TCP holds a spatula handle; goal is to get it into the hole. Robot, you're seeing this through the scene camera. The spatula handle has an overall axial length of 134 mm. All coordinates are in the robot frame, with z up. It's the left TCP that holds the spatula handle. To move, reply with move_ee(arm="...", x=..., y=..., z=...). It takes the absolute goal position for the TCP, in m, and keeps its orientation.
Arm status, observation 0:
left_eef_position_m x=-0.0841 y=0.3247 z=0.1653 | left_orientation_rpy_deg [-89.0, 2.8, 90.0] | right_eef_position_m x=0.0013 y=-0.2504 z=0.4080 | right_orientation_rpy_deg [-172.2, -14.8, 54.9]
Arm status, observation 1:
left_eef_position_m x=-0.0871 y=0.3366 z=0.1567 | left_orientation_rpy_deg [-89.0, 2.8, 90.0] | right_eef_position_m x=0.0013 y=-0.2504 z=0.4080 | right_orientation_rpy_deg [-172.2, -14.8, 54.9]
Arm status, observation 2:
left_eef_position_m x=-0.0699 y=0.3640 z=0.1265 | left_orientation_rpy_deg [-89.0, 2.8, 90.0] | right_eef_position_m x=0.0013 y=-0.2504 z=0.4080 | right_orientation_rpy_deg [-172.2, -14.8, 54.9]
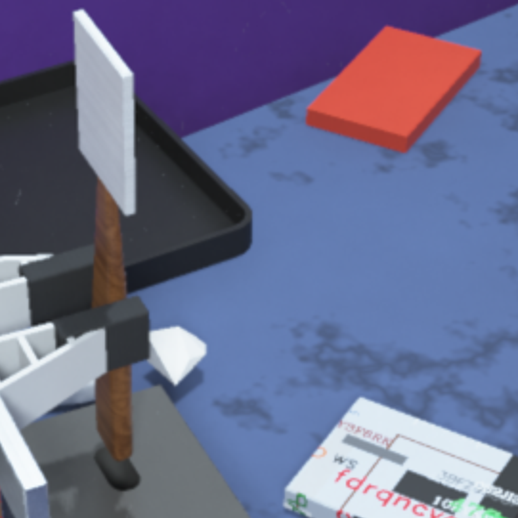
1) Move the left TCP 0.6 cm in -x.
move_ee(arm="left", x=-0.0759, y=0.3640, z=0.1265)
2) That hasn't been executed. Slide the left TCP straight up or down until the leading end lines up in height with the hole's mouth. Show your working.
Now at x=-0.0699 y=0.3640 z=0.1265
Move by x=0.0000 y=0.0000 z=-0.0023
x: -0.0699 + 0.0000 = -0.0699
y: 0.3640 + 0.0000 = 0.3640
z: 0.1265 - 0.0023 = 0.1242
=> move_ee(arm="left", x=-0.0699, y=0.3640, z=0.1242)
